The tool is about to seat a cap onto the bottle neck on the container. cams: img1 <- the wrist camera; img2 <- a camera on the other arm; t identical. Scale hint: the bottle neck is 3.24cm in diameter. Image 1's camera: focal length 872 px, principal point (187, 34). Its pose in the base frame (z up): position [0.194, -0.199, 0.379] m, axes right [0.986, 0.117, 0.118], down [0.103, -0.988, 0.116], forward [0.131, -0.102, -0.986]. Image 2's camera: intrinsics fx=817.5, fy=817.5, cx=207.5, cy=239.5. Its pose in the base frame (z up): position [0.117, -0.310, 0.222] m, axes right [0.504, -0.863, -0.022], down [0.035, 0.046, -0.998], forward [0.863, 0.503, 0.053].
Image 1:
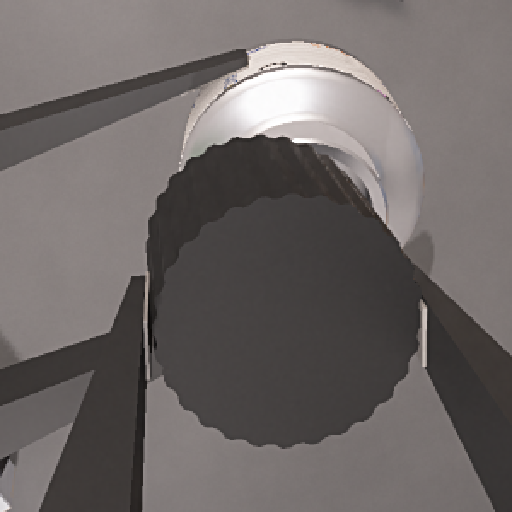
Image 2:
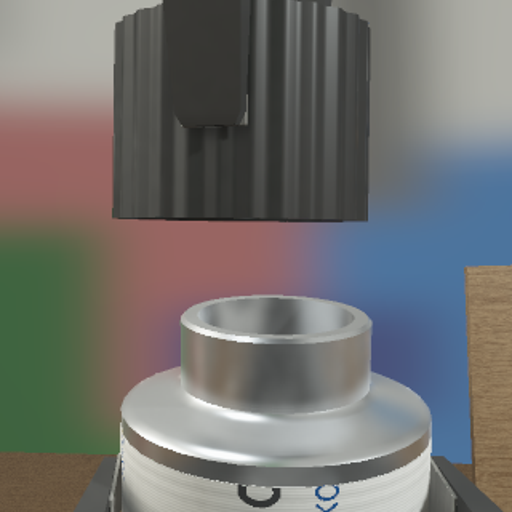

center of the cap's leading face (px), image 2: (239, 219)
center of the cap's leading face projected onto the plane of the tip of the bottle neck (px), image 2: (238, 326)
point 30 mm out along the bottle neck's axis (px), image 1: (320, 294)

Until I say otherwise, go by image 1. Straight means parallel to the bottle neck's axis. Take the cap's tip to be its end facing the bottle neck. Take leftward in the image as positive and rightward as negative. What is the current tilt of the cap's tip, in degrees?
8°
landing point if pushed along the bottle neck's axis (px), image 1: (255, 202)
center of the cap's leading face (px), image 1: (257, 241)
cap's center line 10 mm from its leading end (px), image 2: (240, 156)

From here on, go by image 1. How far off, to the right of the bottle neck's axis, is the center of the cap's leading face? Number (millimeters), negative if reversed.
-9.5

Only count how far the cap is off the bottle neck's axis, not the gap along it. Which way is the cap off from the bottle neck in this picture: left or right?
left

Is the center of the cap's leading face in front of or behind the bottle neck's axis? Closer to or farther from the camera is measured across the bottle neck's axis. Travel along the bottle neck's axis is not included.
in front

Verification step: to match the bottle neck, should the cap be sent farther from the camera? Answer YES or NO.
YES
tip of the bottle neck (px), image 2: (275, 314)
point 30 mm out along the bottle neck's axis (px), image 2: (278, 137)

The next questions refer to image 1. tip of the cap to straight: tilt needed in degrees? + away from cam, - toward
-2°
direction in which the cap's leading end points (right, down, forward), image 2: [-0.01, 1.00, 0.01]
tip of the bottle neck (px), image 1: (306, 217)
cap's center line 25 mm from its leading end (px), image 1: (283, 309)
